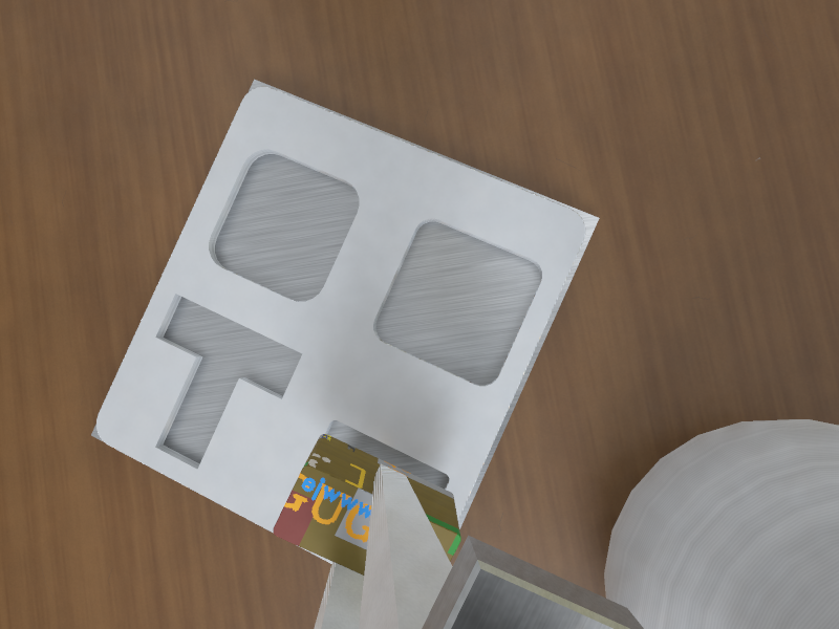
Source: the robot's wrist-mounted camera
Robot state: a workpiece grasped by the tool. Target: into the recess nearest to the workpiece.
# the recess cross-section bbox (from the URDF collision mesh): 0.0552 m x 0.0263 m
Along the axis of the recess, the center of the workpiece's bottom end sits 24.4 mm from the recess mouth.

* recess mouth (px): x=377, y=475
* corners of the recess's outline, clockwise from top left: x=332, y=418, x=451, y=476, x=424, y=535, x=306, y=475
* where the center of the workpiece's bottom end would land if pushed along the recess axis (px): x=386, y=475

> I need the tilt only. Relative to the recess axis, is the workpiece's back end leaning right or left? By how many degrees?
right, 7°

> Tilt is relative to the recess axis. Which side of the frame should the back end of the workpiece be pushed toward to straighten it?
Left
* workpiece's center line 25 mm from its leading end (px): x=368, y=529
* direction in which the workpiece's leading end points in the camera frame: [-0.01, -0.11, 0.99]

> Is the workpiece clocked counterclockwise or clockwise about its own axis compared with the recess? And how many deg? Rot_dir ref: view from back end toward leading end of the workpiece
clockwise, 2°

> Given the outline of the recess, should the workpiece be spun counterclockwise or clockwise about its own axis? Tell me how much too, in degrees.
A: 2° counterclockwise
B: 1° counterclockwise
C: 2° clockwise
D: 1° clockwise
A
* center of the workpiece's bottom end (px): x=374, y=492
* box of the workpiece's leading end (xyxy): [292, 431, 455, 552]

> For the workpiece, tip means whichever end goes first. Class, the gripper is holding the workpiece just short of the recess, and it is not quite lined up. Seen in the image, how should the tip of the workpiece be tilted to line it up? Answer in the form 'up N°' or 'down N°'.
down 10°

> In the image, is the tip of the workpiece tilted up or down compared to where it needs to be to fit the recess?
up
